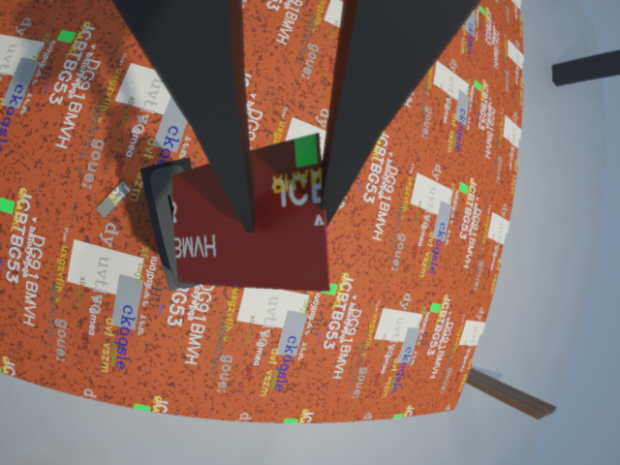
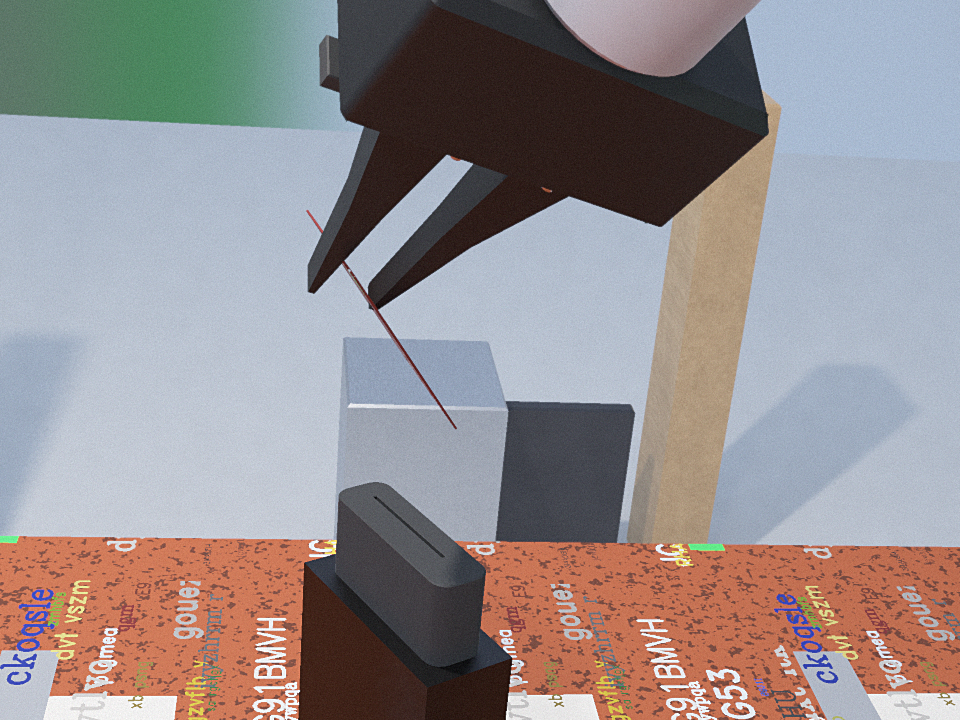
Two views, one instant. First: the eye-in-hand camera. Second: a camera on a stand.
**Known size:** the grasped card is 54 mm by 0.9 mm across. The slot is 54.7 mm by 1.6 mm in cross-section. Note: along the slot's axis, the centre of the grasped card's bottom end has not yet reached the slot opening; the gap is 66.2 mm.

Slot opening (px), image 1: (177, 233)
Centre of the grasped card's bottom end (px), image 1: (174, 228)
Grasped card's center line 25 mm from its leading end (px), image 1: (205, 224)
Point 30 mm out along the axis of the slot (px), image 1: (178, 237)
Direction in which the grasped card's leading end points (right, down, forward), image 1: [-0.84, 0.06, 0.54]
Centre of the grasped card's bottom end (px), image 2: (430, 392)
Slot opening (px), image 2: (408, 525)
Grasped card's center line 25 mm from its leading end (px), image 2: (403, 351)
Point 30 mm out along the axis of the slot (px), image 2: (413, 463)
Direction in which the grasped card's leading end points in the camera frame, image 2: [0.40, 0.65, 0.64]
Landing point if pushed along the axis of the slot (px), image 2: (419, 534)
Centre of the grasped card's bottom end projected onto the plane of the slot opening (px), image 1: (173, 222)

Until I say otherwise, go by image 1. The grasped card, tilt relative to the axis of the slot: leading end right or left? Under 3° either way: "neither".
Left

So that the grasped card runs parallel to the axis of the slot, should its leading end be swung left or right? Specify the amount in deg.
34° right

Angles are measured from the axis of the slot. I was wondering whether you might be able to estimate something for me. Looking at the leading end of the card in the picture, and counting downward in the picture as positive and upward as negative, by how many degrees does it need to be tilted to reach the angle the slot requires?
-6°

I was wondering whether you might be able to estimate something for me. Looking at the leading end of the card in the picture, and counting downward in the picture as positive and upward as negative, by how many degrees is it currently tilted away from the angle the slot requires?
+6°

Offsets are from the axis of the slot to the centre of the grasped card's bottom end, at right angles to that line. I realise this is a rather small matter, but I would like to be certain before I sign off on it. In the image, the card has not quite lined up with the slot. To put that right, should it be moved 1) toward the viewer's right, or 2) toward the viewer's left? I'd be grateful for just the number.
1

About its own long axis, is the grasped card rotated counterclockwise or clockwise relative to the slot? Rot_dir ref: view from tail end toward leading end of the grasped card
Clockwise

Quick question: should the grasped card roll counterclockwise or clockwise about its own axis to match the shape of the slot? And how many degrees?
12° counterclockwise

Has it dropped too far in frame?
No

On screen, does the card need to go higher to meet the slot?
No
